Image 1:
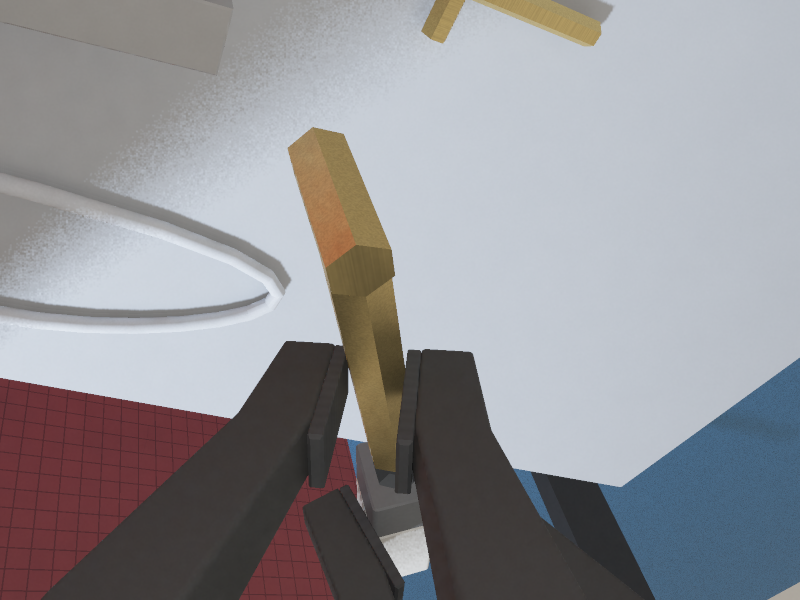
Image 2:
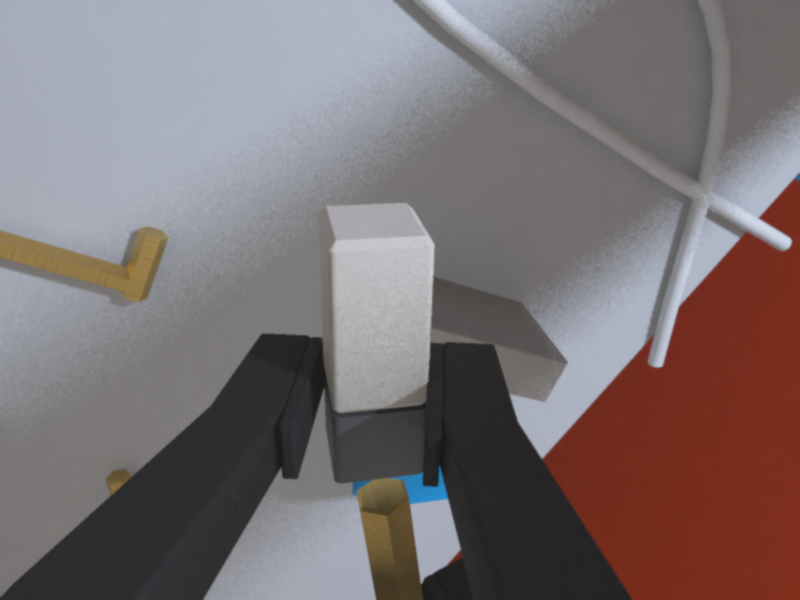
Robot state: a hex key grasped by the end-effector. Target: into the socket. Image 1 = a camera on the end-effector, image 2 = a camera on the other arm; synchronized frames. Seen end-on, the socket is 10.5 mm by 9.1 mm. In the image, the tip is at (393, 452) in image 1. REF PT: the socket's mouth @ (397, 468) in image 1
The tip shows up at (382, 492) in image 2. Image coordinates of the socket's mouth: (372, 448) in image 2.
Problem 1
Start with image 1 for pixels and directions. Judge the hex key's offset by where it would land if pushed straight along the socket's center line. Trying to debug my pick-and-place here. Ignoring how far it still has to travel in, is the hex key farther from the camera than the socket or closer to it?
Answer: Closer
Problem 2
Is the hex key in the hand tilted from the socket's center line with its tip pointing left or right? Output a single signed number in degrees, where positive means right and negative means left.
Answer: 6.8
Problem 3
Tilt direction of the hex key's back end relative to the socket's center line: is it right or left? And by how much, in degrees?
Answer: 6.8° left
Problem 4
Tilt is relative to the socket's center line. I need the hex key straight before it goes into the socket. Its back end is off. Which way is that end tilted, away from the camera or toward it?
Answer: Toward the camera.
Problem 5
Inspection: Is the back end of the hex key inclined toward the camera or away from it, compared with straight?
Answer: The back end is inclined 3.0° toward the camera.
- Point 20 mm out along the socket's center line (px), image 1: (401, 414)
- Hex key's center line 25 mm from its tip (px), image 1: (379, 382)
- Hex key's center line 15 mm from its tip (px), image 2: (392, 555)
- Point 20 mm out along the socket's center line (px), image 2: (372, 537)
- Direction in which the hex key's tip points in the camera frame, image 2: [-0.10, -0.88, -0.46]
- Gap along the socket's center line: 8.9 mm
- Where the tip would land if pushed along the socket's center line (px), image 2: (382, 451)
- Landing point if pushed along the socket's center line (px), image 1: (392, 474)
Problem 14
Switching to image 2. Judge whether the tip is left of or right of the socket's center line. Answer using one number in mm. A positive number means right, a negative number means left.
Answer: 1.6
